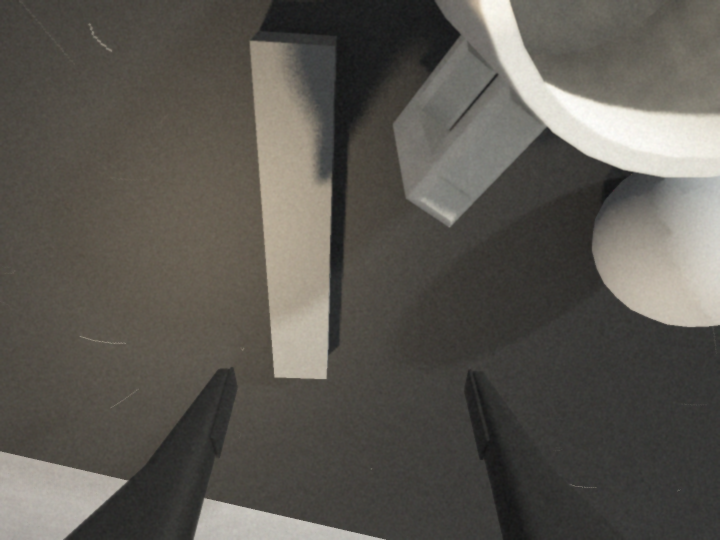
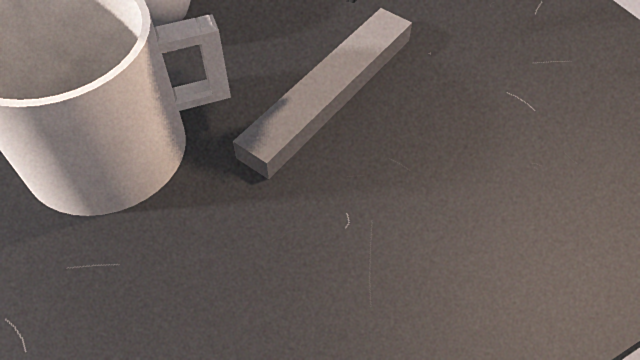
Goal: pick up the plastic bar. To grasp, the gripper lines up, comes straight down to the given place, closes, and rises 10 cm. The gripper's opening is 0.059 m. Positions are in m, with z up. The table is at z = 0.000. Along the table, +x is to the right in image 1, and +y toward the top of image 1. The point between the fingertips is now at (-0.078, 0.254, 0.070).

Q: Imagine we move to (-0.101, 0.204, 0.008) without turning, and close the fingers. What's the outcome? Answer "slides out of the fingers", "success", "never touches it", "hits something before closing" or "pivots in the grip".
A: success

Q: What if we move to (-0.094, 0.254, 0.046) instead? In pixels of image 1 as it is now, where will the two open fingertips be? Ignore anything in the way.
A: (200, 314) and (399, 317)

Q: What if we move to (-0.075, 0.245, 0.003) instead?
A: (284, 255) and (438, 257)
